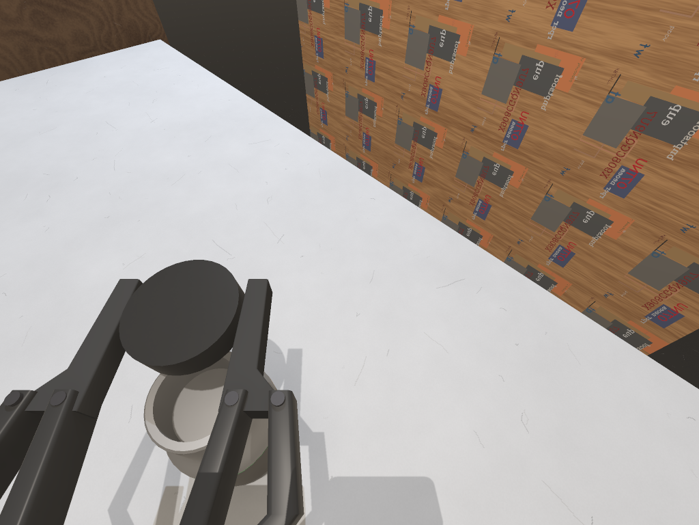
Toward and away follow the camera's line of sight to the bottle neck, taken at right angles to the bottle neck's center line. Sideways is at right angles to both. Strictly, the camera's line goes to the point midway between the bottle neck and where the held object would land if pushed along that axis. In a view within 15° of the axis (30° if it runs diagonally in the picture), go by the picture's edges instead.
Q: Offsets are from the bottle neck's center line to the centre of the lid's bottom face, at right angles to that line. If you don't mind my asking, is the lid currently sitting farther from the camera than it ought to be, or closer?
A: farther
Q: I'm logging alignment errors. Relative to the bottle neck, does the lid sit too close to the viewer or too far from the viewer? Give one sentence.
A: It sits too far from the viewer.
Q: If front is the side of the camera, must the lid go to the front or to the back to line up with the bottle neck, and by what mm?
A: To the front, 24 mm.
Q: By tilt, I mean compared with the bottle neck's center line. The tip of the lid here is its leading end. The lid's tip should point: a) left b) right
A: a
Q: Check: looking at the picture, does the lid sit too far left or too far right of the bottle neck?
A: Too far right
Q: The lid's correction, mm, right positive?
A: -18 mm
